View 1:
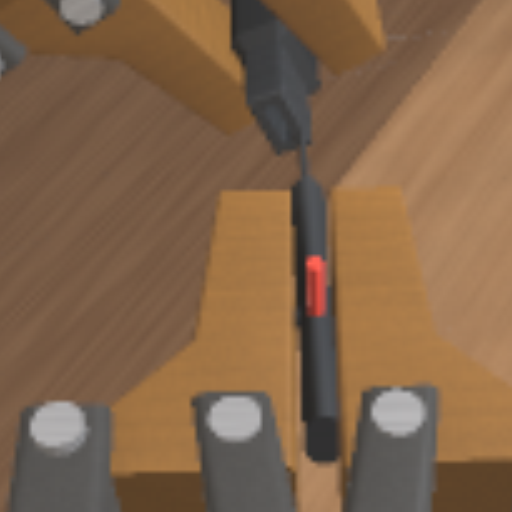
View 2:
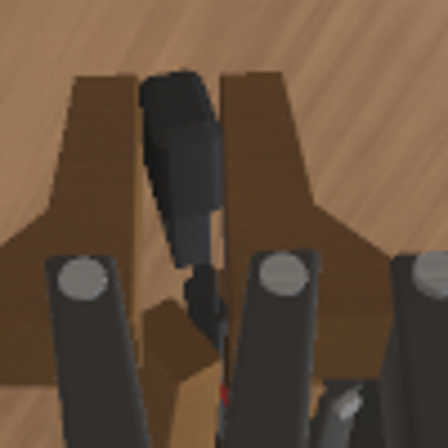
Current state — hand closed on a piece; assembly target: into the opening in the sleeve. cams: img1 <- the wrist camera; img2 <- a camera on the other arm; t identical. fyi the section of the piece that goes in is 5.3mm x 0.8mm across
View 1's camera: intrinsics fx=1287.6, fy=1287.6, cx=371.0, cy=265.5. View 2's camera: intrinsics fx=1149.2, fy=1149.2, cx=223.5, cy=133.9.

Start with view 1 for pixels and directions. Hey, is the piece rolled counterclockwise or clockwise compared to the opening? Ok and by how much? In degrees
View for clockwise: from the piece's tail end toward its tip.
Unclear from this view: probably between 25 degrees clockwise and 5 degrees counterclockwise. I'd look again from closer, or from another side.
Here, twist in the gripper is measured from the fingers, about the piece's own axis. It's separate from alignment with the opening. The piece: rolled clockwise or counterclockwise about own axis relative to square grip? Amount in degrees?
Hard to tell from this view: somewhere between 18 degrees clockwise and 12 degrees counterclockwise. I'd look again from closer, or from another side.
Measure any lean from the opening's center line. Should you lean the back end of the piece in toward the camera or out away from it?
toward
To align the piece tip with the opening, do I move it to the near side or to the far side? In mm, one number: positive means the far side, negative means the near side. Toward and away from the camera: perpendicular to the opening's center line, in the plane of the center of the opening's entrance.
+0.5
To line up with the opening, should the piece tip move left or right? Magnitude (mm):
2.5 mm left
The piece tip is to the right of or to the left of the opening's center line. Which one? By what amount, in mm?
2.5 mm right
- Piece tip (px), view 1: [302, 149]
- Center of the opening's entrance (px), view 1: [279, 124]
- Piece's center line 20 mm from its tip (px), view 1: [312, 286]
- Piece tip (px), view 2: [204, 260]
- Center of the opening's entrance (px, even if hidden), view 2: [185, 240]
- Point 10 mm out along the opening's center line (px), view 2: [188, 291]
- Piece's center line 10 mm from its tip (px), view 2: [205, 306]
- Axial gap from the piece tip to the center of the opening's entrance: 5.1 mm
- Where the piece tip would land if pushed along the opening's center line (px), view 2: [203, 234]
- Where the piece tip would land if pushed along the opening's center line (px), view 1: [300, 120]
